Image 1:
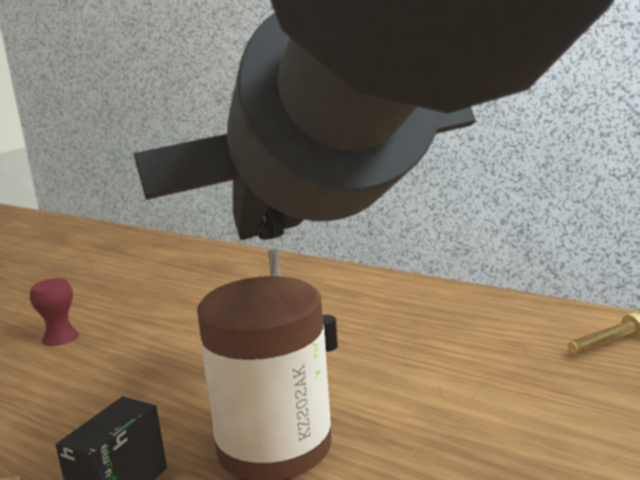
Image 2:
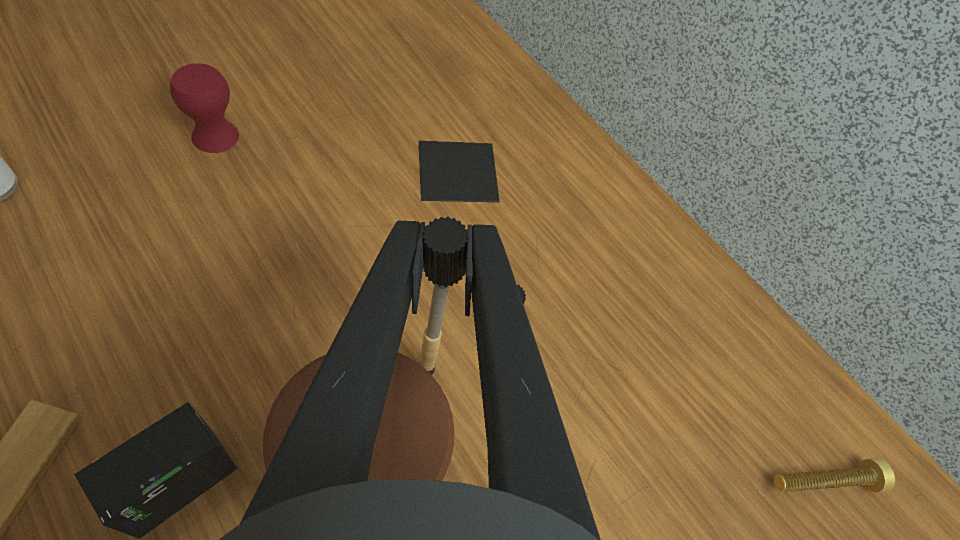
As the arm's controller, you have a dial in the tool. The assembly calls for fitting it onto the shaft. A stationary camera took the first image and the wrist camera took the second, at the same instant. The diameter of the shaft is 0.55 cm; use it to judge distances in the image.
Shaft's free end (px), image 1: (273, 250)
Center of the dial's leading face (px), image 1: (271, 235)
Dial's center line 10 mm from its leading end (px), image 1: (268, 217)
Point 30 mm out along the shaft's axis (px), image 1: (268, 197)
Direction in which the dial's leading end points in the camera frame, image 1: [0.15, 0.93, 0.33]
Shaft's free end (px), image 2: (442, 282)
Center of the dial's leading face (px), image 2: (444, 268)
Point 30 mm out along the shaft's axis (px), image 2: (450, 234)
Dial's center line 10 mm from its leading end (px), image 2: (445, 252)
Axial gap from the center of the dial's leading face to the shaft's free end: 9.0 mm
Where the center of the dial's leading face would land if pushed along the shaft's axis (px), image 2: (442, 281)
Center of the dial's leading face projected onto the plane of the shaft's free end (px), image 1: (273, 250)

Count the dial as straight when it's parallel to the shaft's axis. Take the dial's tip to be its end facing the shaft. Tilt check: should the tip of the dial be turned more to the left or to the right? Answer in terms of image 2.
left

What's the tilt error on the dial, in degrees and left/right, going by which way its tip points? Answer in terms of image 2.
5° right
